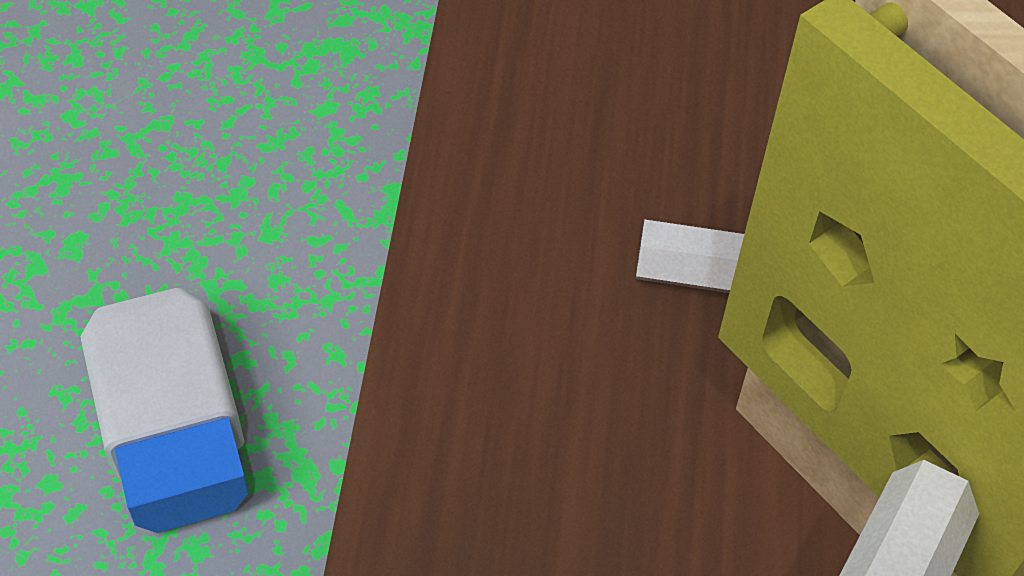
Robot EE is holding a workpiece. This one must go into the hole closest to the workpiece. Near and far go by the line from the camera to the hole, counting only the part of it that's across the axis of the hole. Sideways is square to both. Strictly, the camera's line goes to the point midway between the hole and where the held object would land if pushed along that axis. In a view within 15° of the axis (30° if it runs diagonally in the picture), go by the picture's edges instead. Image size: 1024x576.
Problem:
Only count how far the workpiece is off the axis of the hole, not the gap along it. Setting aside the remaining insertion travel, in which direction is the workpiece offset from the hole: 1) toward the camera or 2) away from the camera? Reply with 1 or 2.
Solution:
1
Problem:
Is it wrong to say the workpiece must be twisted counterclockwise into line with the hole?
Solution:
Yes
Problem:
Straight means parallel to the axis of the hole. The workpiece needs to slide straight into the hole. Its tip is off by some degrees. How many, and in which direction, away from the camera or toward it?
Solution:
11 degrees, away from the camera.
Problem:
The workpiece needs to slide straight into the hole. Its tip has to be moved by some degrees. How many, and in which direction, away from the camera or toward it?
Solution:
11 degrees, toward the camera.
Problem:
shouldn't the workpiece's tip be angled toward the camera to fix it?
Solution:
yes
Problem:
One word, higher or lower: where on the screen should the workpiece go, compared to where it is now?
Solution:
higher
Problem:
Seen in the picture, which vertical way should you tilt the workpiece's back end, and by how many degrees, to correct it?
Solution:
Up, 19°
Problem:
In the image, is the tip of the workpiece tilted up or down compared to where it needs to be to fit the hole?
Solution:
up
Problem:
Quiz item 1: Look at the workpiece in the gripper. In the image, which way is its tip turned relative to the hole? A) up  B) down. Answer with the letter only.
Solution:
A
